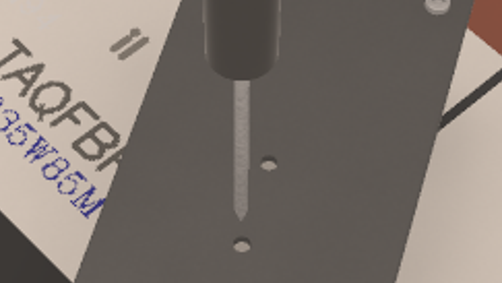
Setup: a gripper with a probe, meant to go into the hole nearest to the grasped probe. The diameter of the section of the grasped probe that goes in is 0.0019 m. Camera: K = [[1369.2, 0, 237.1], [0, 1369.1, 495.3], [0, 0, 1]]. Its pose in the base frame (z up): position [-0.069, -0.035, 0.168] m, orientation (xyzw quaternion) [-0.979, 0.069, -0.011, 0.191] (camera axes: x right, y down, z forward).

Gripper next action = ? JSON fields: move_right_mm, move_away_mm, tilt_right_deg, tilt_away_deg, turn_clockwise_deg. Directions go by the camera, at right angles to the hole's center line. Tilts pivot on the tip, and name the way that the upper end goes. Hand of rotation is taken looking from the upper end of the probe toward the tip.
{"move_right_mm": 0.1, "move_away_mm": -0.1, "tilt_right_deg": 0, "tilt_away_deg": 0, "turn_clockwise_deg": 0}
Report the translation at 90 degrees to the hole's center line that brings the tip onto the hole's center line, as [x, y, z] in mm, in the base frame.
[0.1, -0.1, 0.0]
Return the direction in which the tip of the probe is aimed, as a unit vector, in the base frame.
[0.00, 0.00, -1.00]
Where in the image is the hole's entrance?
(242, 244)
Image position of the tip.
(241, 220)
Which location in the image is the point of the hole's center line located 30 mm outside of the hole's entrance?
(241, 116)
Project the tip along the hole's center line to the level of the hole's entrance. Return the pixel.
(241, 243)
